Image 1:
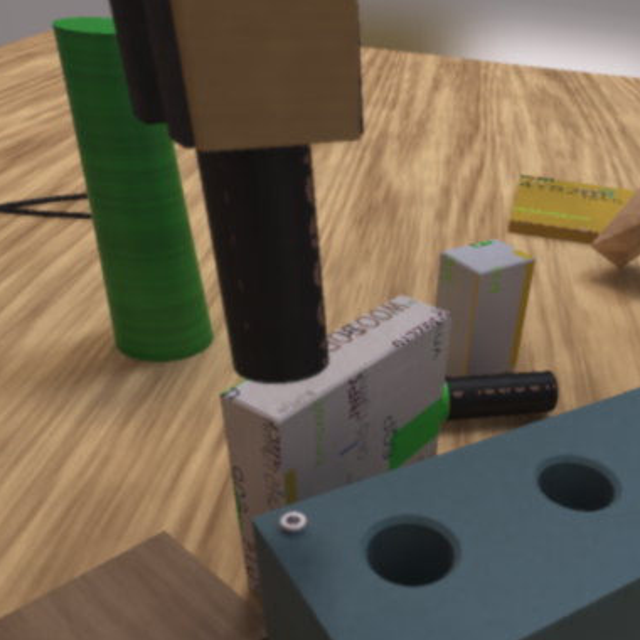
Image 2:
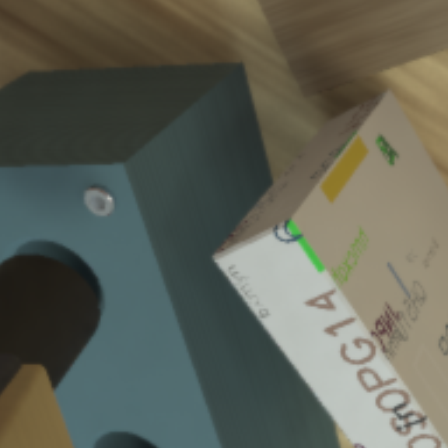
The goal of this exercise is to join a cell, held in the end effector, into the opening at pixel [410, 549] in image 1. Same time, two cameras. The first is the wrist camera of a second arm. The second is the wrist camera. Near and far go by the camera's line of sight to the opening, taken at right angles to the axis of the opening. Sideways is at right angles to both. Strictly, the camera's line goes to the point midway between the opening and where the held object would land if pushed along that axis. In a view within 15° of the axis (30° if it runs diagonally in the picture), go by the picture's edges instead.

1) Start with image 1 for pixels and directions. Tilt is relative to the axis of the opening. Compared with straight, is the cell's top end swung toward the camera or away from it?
The top end is swung away from the camera.

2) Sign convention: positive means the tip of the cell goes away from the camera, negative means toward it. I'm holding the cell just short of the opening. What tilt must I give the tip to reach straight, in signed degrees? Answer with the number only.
6

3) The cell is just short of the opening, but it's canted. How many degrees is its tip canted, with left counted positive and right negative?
-4°

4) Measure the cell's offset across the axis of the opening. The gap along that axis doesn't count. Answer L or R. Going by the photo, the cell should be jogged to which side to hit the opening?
R

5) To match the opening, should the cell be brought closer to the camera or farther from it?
Closer

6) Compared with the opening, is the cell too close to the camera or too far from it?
Too far
